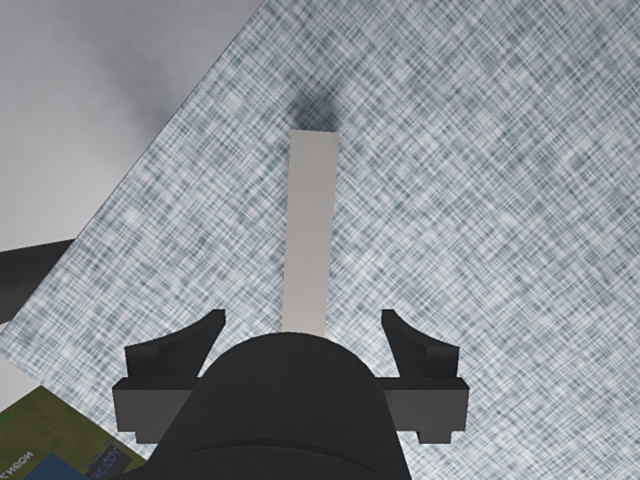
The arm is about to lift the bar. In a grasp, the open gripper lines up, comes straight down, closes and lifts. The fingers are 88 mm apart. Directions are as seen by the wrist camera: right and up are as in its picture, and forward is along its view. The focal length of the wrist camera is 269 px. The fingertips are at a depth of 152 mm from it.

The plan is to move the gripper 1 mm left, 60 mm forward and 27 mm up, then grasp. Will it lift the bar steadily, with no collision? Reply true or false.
true

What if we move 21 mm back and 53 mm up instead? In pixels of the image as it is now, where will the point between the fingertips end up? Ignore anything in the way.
(300, 218)

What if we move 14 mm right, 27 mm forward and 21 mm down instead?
(326, 336)

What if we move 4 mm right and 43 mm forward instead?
(313, 299)
